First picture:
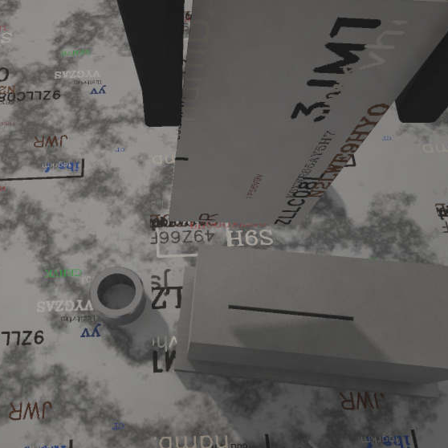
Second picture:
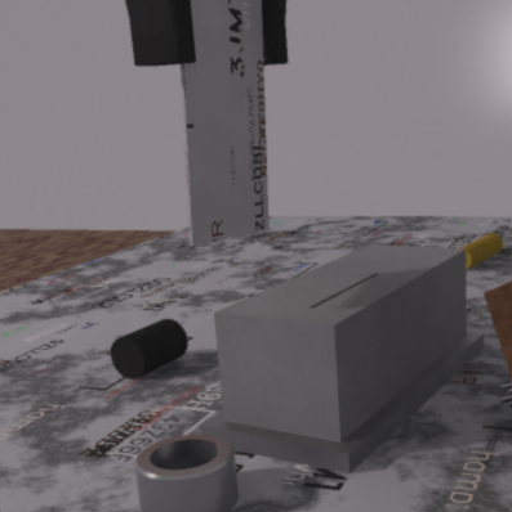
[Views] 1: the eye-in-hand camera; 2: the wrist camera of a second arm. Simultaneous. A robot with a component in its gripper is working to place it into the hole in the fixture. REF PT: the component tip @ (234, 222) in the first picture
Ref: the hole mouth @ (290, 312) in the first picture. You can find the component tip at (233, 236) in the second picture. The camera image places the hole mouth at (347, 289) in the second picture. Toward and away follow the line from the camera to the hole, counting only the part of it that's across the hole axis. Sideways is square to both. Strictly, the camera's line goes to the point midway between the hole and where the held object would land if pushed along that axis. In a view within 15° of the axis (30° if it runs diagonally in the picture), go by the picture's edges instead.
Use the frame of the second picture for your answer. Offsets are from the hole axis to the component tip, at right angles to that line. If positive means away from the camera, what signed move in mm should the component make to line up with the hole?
+10.6 mm
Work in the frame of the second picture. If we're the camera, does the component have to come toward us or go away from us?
away from us
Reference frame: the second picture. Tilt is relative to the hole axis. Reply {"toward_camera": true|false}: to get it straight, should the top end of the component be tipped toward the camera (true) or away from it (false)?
{"toward_camera": true}
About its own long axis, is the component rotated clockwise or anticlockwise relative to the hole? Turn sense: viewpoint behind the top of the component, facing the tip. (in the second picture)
Anticlockwise
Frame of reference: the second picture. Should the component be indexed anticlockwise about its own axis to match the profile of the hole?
No
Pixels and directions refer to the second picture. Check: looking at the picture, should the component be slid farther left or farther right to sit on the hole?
Farther right
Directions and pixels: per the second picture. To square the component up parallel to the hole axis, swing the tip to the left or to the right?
Right
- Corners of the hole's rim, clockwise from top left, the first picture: (230, 305), (352, 317), (352, 320), (230, 308)
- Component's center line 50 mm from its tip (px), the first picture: (273, 132)
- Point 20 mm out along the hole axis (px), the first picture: (305, 297)
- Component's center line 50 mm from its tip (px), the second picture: (226, 90)
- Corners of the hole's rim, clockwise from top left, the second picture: (309, 307), (375, 273), (379, 273), (313, 307)
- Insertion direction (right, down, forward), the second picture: [0.06, 0.96, 0.27]
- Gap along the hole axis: 24.4 mm
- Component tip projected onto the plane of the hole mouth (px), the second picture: (238, 303)
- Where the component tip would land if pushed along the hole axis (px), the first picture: (226, 249)
